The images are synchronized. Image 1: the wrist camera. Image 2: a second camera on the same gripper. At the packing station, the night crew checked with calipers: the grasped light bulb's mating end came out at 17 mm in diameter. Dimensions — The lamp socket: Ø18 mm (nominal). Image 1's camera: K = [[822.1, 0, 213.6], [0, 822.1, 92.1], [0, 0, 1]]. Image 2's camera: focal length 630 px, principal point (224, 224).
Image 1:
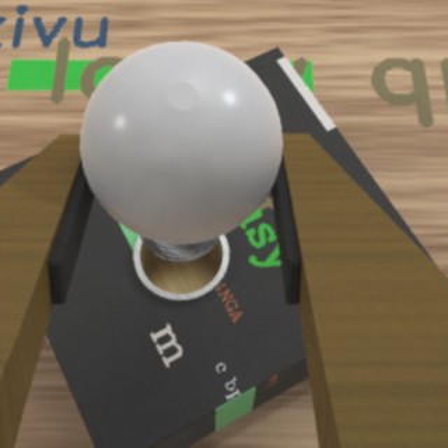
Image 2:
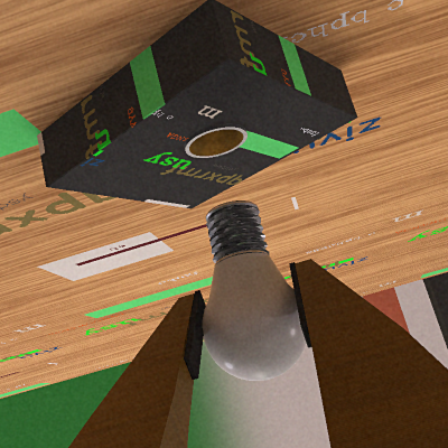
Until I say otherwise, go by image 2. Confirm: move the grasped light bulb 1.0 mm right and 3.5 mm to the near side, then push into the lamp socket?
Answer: Not yet. That move goes the wrong way. Swing the grasped light bulb's back end 3.1° right and 5.5° to the far side, pivoting on its leading end. Shift the grasped light bulb 1.0 mm right and 3.5 mm to the far side. Then push it straight in.
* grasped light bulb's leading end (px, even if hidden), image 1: (180, 220)
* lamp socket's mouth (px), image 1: (181, 253)
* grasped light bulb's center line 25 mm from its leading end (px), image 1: (181, 169)
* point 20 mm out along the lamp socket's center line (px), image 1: (178, 214)
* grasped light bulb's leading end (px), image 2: (231, 212)
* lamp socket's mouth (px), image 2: (216, 143)
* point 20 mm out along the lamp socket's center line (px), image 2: (231, 200)
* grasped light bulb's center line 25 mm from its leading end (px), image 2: (247, 289)
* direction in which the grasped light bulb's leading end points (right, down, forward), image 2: [-0.18, -0.91, 0.38]
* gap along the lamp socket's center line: 24.9 mm
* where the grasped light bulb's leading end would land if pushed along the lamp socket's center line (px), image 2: (212, 139)
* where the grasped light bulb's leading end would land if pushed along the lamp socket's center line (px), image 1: (184, 269)
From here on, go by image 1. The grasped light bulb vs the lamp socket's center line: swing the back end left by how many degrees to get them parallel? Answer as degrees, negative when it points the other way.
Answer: 1.9
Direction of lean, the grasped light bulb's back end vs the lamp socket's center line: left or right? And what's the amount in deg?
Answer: 1.9° right
